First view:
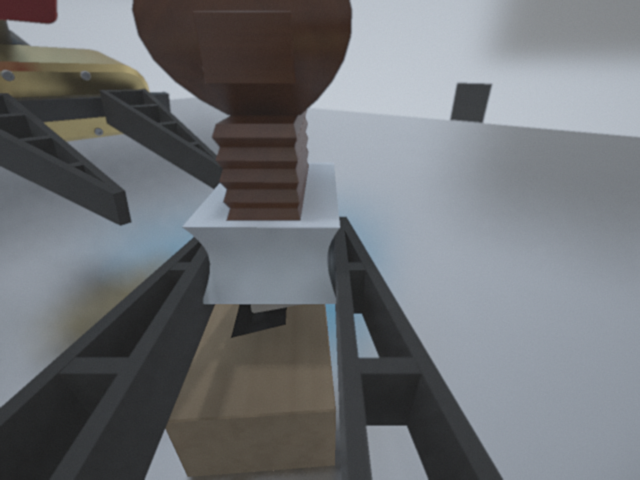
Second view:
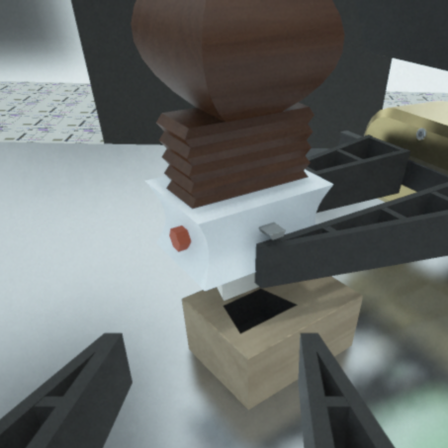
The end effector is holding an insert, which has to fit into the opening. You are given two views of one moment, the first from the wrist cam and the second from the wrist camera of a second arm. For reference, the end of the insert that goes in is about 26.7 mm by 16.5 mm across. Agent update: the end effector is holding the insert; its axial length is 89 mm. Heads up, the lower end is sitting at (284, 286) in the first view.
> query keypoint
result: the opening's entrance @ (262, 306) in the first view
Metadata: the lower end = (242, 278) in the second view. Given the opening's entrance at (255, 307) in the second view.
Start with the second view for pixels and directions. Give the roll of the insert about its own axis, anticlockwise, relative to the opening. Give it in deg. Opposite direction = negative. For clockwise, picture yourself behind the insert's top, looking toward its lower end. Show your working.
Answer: Across its lower end, its midline runs from (213, 289) to (269, 268)
Matched to the opening, that would run from (214, 290) to (267, 267)
So it's rolled about 4° clockwise
So: -4
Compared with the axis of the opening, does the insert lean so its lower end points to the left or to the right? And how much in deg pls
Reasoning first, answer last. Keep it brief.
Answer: Lower end at (242, 278)
50 mm back along its center line: (238, 134)
If it were straight, that would be at (239, 134)
The difference has a component of 0.4 px to the left
At about 3.44 px/mm, that's 0.4 / 3.44 = 0.1 mm
Its top leans asin(0.1 / 50) = 0° that way
So: 0°
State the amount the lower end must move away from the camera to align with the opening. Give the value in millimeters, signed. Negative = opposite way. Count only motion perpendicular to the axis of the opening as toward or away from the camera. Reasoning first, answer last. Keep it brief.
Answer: The second view: lower end at (242, 278), opening at (255, 307)
The first view: lower end at (284, 286), opening at (262, 306)
Let g be the gap along the axis, d the offset away from the second view's camera, and s the offset to the right in the second view
s ≈ -5.0 mm
In the second view it looks 10.7 mm out along the axis: 0.79 g + 0.62 d + 0.01 s = 10.7
In the first view it looks 5.3 mm out along the axis: 0.75 g - 0.5 d - 0.44 s = 5.3
Solving: g = 8.5 mm, d = 6.5 mm
So: -6.5
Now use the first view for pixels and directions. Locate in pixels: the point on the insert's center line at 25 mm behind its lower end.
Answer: (279, 221)
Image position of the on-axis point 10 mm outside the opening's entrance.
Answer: (259, 284)
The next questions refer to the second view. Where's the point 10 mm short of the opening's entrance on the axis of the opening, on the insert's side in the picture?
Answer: (256, 285)
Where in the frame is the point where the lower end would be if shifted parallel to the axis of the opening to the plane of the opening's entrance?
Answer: (242, 297)
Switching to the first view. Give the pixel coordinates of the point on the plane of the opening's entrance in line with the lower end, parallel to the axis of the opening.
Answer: (286, 305)
